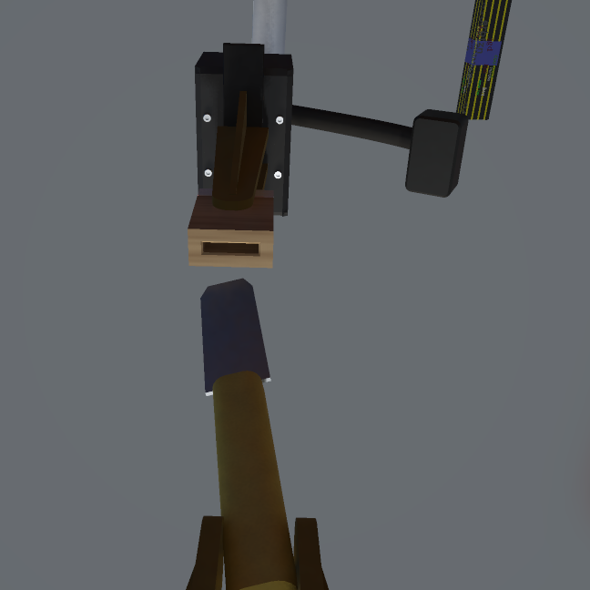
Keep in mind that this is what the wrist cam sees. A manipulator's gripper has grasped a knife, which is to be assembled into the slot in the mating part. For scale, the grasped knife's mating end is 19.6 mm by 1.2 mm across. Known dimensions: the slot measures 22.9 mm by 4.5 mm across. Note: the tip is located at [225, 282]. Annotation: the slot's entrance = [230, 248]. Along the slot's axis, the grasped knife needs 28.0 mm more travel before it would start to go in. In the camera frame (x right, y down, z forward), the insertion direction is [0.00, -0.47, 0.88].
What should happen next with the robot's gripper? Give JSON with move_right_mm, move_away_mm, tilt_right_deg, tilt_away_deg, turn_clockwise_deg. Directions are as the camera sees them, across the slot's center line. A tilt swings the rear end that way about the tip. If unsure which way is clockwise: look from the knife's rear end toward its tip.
{"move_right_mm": 0.1, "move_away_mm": -1.5, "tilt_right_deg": -7, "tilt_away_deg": 0, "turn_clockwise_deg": 13}
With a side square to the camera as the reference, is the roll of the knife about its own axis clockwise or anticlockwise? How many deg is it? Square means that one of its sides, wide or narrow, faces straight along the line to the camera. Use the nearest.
anticlockwise, 7.3°
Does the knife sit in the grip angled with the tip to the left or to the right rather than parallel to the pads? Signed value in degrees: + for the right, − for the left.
-6.9
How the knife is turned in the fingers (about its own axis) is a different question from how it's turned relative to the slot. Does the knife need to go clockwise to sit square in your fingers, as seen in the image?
Yes
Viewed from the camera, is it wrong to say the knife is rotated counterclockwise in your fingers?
No
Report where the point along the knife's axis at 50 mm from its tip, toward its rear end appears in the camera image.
[234, 359]
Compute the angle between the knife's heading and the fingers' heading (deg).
8.3°
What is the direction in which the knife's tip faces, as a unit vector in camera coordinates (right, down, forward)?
[-0.12, -0.49, 0.86]
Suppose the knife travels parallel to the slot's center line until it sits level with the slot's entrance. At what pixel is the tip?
[229, 251]
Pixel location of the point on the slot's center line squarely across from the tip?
[226, 279]
